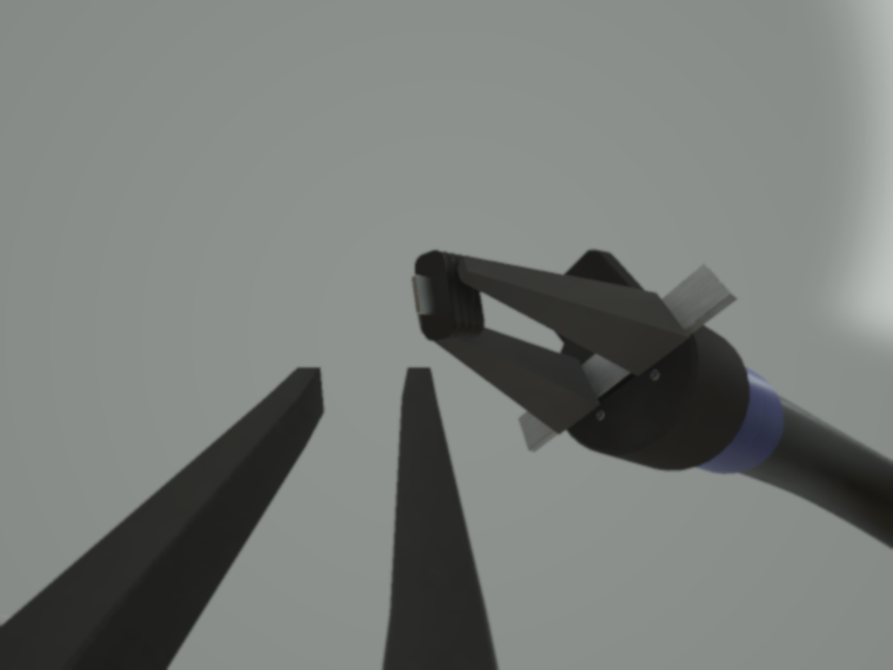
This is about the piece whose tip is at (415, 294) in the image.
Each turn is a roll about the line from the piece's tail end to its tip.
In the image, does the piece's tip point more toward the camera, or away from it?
Toward

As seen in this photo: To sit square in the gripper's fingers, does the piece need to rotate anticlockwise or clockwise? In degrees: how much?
29.8 degrees anticlockwise

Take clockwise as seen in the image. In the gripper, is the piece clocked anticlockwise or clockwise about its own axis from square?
Clockwise
